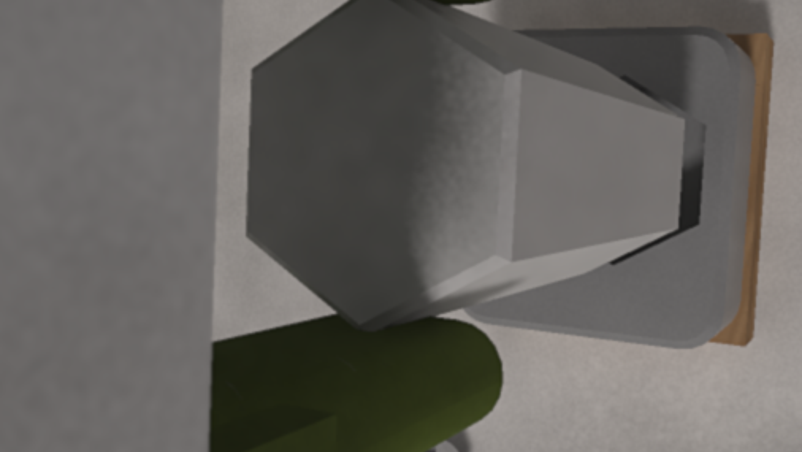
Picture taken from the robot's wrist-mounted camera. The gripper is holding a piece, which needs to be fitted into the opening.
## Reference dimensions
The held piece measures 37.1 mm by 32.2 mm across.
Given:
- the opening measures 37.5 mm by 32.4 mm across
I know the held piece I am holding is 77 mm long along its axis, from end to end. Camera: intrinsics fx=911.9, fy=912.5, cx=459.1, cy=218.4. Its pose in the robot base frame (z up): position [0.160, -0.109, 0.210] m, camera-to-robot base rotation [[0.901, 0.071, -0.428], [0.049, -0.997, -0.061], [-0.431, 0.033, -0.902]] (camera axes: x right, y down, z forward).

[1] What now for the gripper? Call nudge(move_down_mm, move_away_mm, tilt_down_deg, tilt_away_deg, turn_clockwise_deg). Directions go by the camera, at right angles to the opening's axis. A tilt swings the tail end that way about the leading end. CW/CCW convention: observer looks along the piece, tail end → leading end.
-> nudge(-0.1, 0.0, 0, 0, 0)
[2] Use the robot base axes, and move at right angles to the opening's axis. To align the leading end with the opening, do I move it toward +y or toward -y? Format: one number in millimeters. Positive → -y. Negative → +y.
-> 0
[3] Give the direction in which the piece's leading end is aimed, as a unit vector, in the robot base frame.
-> [0.00, 0.00, -1.00]
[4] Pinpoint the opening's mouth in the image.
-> x=618, y=170
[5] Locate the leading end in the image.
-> x=592, y=169
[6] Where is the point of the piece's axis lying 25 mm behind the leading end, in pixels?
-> x=544, y=167
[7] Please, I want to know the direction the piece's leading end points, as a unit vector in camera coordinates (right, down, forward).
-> [0.43, -0.03, 0.90]
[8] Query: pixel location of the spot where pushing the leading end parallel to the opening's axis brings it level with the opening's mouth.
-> x=618, y=171
